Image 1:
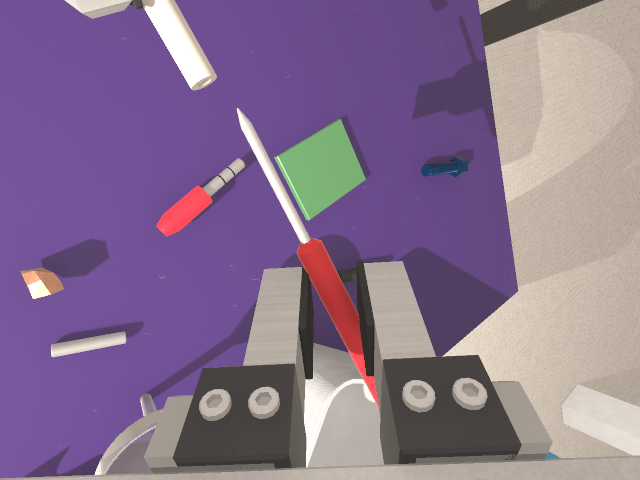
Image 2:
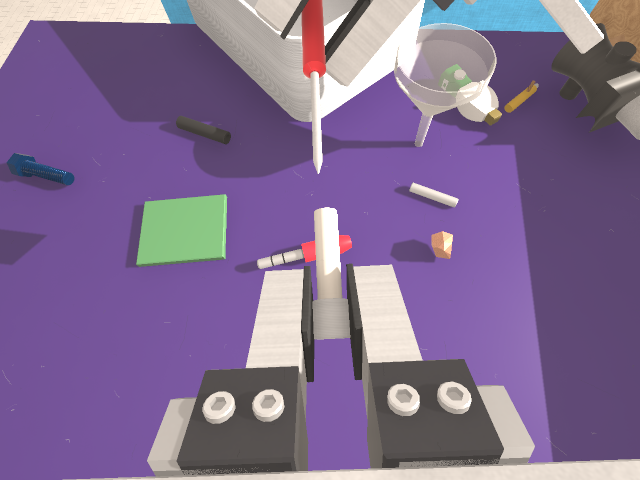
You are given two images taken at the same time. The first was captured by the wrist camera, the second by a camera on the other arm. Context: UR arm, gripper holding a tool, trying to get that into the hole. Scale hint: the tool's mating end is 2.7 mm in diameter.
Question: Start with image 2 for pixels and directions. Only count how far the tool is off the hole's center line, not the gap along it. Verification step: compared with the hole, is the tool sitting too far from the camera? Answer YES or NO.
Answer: NO
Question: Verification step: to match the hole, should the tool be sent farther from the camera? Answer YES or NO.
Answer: YES
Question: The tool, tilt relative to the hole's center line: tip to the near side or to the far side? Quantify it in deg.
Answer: 4° to the near side
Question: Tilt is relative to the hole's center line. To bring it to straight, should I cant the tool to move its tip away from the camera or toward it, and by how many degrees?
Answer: Tip away from the camera, 4°
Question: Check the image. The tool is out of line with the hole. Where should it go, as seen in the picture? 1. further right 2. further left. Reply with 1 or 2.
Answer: 1
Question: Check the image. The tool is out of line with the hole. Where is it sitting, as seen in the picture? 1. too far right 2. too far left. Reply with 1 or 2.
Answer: 2
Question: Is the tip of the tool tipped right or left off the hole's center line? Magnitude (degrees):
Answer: 0°
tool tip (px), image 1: [237, 108]
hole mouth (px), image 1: [204, 82]
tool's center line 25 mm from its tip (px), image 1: [287, 204]
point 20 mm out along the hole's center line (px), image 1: [248, 159]
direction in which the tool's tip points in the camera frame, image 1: [-0.43, -0.85, -0.30]
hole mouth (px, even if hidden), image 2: [325, 211]
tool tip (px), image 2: [318, 173]
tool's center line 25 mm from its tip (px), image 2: [315, 102]
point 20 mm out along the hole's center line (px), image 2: [322, 151]
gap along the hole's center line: 9.3 mm
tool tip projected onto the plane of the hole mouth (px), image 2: [319, 204]
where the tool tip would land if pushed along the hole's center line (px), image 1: [215, 68]
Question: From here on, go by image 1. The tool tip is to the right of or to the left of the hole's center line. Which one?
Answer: right
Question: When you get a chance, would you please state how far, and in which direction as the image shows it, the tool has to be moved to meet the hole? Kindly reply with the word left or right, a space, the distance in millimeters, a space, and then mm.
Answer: left 3.8 mm
